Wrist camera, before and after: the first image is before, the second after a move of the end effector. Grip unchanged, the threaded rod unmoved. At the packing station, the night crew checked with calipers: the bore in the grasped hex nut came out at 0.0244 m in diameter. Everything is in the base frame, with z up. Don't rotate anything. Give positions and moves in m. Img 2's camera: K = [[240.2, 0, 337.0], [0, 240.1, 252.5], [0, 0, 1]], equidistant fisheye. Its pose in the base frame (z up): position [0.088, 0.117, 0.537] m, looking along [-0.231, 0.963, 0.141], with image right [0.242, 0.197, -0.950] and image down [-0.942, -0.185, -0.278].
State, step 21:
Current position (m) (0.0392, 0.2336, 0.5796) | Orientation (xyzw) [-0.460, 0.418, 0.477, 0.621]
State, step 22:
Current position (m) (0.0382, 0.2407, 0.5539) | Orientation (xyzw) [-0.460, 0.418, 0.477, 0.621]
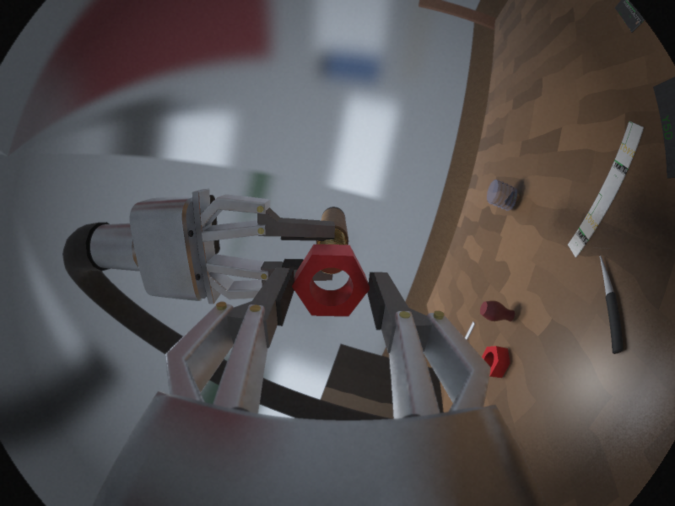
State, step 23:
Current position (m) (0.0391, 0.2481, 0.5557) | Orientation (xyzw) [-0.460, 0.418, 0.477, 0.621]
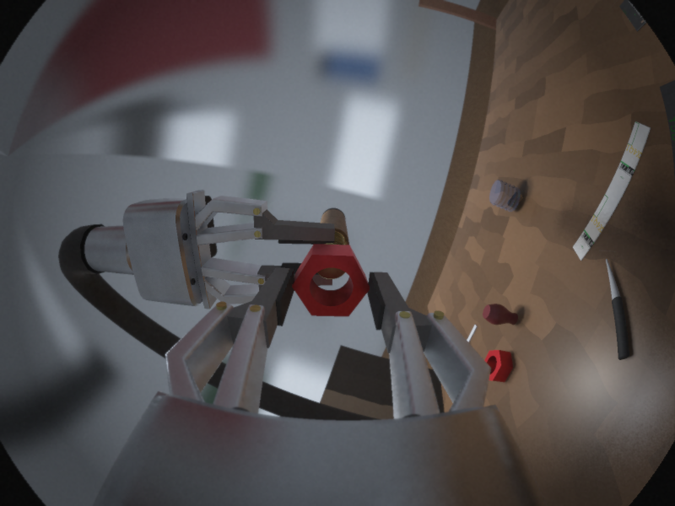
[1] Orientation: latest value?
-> [-0.460, 0.418, 0.477, 0.621]
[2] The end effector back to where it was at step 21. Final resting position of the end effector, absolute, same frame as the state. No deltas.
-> (0.0392, 0.2336, 0.5796)
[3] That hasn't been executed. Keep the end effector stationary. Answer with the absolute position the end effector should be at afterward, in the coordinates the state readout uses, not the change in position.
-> (0.0391, 0.2481, 0.5557)
